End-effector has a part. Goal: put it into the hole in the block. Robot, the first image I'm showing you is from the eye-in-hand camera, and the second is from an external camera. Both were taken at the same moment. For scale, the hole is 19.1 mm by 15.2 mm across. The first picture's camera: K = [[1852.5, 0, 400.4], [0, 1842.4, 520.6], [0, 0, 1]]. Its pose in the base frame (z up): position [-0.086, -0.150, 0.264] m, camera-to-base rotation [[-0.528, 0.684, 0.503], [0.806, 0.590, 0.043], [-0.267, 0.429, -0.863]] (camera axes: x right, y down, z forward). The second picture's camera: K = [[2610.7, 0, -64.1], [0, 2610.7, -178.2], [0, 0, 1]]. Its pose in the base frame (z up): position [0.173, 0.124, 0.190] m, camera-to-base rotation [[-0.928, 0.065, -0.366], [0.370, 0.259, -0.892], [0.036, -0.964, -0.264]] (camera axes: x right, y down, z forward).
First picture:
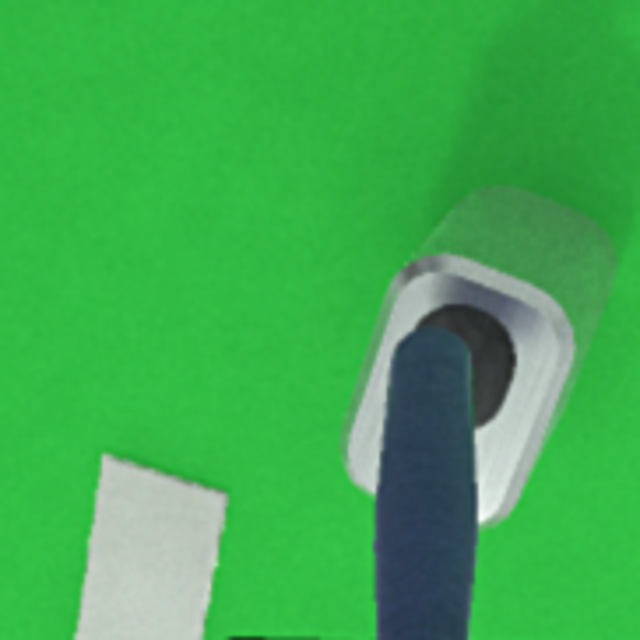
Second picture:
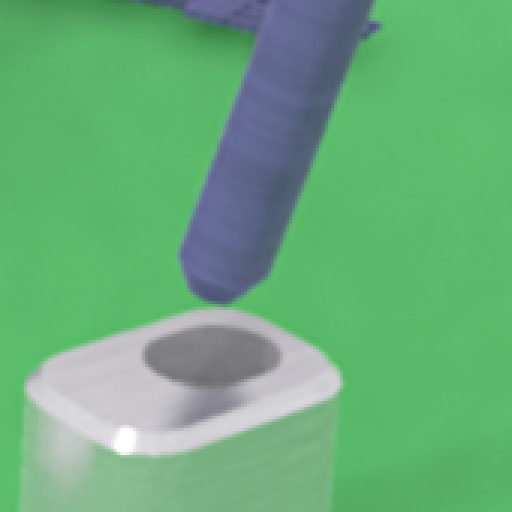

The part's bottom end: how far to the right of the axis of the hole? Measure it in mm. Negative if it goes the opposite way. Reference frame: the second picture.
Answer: -0.4
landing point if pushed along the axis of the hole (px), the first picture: (445, 351)
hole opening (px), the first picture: (457, 369)
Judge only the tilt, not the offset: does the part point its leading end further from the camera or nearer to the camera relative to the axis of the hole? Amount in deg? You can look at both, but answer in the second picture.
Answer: 1.4° further
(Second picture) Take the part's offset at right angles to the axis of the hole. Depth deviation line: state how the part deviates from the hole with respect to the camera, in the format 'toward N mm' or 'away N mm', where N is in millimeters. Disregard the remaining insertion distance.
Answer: away 2.9 mm
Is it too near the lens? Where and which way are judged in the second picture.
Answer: No
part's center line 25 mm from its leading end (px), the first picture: (429, 430)
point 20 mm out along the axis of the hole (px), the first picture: (419, 425)
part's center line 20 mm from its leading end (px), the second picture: (265, 155)
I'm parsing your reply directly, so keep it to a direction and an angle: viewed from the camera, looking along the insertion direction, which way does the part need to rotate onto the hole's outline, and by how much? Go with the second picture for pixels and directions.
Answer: clockwise 17.3°
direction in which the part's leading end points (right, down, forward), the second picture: [-0.29, 0.91, 0.31]
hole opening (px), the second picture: (212, 355)
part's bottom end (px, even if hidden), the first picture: (430, 372)
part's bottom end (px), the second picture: (213, 289)
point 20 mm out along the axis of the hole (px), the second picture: (222, 212)
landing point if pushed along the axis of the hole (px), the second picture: (210, 345)
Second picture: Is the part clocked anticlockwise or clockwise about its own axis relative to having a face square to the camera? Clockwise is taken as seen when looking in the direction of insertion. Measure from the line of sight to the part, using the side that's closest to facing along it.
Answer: clockwise
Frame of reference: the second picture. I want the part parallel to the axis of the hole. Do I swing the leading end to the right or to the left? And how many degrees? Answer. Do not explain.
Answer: 15.2° right
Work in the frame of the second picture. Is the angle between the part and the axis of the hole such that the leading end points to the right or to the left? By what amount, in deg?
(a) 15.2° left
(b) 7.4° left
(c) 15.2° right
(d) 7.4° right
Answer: a
